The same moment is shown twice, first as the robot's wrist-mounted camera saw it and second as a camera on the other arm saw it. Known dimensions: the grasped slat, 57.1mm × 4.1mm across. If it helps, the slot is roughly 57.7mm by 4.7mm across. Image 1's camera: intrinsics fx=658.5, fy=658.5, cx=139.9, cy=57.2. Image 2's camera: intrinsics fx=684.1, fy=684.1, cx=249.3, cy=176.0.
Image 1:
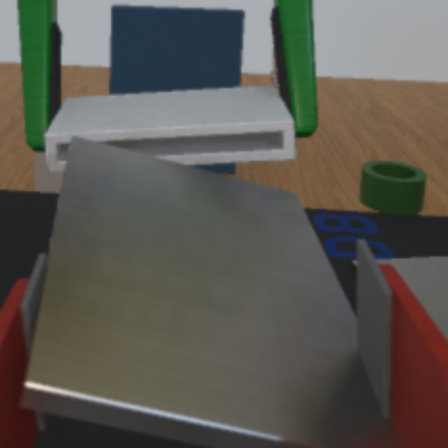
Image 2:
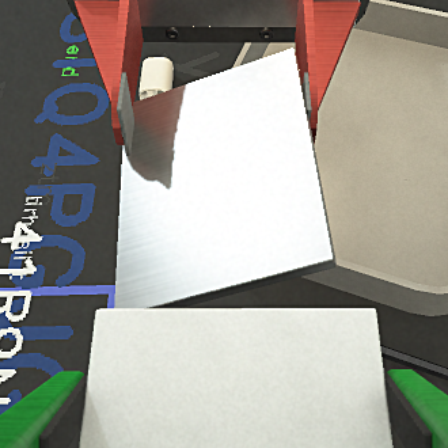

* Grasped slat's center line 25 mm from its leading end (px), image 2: (217, 211)
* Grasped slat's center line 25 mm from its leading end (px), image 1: (193, 228)
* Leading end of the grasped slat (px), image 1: (183, 171)
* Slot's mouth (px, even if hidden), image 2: (236, 316)
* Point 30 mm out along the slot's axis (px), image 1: (167, 197)
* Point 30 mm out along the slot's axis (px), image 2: (236, 207)
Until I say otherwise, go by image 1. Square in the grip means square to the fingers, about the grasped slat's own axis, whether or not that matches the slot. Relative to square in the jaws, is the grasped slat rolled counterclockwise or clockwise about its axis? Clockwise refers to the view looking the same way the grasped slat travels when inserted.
Clockwise
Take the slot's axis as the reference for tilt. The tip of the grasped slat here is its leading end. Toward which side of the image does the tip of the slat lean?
Left
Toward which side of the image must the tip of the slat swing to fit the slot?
Right
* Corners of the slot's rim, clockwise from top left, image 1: (56, 145), (283, 132), (283, 149), (58, 162)
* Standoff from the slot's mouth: 8 mm
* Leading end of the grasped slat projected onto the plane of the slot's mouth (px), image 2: (222, 323)
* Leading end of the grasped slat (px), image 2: (222, 293)
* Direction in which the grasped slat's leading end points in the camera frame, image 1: [-0.02, -0.31, 0.95]
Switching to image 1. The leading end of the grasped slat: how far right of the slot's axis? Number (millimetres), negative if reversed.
4
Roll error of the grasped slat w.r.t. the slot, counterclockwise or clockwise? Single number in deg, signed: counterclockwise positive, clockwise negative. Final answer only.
-21
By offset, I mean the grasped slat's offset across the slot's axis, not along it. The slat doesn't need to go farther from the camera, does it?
No, it doesn't.
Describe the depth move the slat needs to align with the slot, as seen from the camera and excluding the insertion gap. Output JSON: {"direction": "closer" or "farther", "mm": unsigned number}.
{"direction": "closer", "mm": 3}
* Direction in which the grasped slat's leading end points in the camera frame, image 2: [0.08, 0.77, -0.64]
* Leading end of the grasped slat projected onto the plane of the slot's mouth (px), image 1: (183, 160)
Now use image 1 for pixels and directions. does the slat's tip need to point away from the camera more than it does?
yes
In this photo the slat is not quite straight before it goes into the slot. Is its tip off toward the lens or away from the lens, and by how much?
Toward the lens, 5°
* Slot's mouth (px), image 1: (168, 147)
